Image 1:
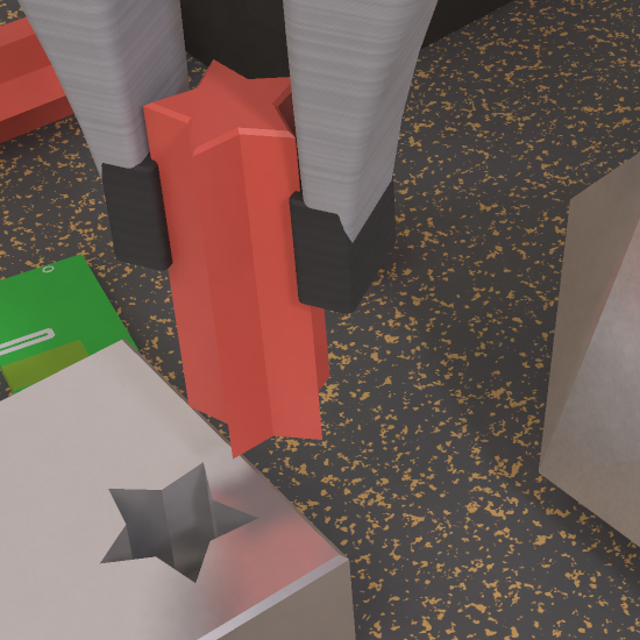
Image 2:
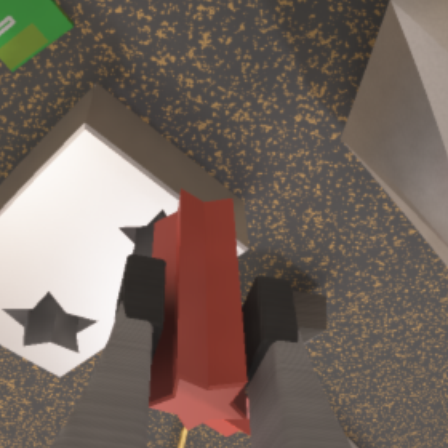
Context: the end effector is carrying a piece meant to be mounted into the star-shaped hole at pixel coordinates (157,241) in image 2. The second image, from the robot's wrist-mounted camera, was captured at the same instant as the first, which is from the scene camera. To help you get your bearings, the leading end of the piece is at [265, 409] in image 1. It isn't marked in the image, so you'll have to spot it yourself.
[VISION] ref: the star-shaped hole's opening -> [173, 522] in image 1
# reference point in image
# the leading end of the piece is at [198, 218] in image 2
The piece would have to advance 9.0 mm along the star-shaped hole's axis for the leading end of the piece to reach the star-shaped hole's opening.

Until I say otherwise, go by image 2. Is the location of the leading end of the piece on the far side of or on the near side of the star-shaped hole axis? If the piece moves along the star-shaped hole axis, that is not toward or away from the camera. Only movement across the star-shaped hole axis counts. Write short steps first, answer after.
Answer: Image 2: tip at [198, 218], star-shaped hole at [157, 241]
Image 1: tip at [265, 409], star-shaped hole at [173, 522]
Let g be the gap along the axis, d the offset away from image 2's camera, and s the offset to the right in image 2
s ≈ 11.4 mm
In image 2 it looks -6.9 mm out along the axis: 0.68 g + 0.74 d - 0.03 s = -6.9
In image 1 it looks 14.7 mm out along the axis: 0.68 g - 0.68 d - 0.27 s = 14.7
Solving: g = 9.0 mm, d = -17.1 mm
=> Near side
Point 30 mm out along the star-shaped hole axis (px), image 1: [149, 382]
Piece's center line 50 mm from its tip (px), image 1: [235, 155]
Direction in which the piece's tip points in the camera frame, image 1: [0.02, 0.74, 0.67]
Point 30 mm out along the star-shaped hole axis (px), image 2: [153, 317]
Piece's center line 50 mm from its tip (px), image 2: [199, 370]
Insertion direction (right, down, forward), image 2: [0.00, -0.65, 0.76]
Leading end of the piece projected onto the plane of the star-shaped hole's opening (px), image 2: [197, 198]
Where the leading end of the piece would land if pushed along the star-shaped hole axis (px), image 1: [269, 449]
